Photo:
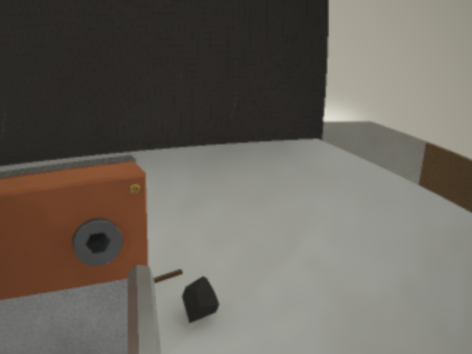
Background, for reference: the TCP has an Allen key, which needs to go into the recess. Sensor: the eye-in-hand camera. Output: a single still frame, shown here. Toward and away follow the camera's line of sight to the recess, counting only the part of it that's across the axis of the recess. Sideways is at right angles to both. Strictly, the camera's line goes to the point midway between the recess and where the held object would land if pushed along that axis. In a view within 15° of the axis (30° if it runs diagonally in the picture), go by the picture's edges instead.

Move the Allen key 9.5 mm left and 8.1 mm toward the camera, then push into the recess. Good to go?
No. Tilt the Allen key's rear end 14° right and 7° away from the camera, pivoting on its tip. Turn it 13° counterclockwise, as seen from its rear end. Then make that move, and push it straight in.
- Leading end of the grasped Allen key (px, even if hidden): (140, 274)
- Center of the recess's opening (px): (98, 244)
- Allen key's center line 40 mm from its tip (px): (143, 341)
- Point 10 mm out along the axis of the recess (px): (103, 255)
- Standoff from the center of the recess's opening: 21.6 mm
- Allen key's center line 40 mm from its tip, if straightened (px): (178, 339)
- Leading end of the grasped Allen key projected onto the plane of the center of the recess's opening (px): (126, 248)
